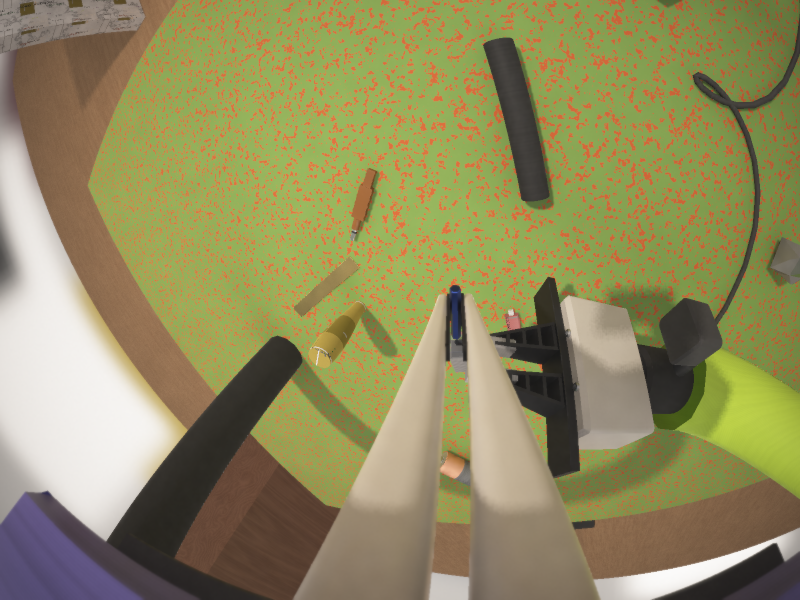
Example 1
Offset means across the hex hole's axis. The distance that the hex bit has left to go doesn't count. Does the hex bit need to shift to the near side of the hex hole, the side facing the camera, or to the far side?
far

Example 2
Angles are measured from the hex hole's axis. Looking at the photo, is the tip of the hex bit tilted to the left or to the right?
To the left.

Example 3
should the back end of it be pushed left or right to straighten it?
left
